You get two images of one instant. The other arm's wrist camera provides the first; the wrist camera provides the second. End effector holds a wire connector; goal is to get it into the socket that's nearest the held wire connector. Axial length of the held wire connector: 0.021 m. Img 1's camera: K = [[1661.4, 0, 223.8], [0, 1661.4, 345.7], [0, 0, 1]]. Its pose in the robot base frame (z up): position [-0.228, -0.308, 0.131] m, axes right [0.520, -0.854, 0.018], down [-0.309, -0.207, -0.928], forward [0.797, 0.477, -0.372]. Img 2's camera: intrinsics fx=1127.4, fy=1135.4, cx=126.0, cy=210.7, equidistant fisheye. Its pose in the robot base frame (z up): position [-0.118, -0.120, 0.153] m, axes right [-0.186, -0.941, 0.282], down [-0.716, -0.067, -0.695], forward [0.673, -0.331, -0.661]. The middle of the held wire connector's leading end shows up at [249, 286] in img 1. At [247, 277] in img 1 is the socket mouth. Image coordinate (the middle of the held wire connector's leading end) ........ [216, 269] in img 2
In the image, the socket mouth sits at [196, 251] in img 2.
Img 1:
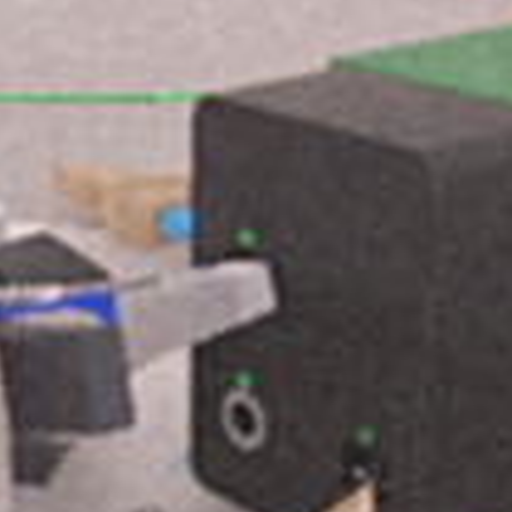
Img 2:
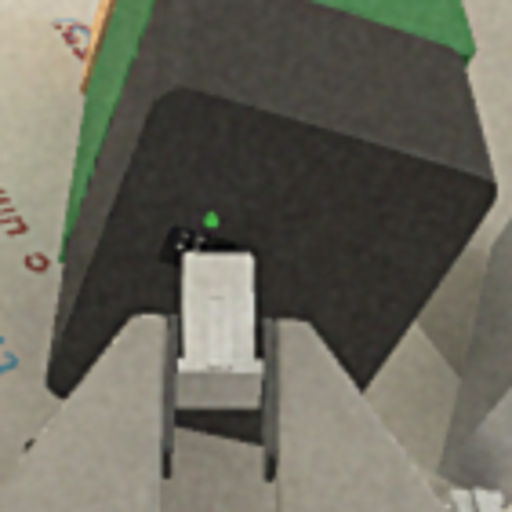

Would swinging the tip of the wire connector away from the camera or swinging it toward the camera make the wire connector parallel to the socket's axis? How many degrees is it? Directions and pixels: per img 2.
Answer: away, 3°
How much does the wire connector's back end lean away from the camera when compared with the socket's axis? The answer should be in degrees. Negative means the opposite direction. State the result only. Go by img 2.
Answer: +3
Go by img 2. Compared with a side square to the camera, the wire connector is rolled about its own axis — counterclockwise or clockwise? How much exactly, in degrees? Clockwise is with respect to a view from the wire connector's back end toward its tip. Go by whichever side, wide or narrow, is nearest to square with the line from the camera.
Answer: clockwise, 4°
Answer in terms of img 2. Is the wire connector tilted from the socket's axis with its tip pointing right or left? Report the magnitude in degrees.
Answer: left, 2°
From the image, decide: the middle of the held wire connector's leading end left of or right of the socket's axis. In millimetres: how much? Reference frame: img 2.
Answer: right, 3.0 mm
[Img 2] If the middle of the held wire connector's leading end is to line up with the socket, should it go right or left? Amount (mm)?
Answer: left, 3.0 mm
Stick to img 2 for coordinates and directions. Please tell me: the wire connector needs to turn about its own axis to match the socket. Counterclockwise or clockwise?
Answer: clockwise
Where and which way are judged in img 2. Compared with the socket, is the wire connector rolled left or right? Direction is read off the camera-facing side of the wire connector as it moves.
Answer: left
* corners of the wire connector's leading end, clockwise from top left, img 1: [222, 264], [266, 261], [276, 308], [233, 310]
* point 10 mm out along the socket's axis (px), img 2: [194, 302]
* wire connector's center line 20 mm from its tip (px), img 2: [218, 382]
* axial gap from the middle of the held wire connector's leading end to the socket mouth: 2.5 mm
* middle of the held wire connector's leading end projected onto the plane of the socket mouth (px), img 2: [216, 257]
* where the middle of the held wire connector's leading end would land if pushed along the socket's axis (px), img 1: [260, 282]
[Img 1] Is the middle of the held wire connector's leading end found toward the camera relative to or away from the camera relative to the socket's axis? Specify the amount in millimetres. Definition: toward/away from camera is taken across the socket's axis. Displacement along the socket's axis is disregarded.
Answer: toward, 2.8 mm
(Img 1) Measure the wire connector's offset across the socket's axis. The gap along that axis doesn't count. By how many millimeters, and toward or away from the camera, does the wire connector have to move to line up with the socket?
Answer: 2.8 mm away from the camera.
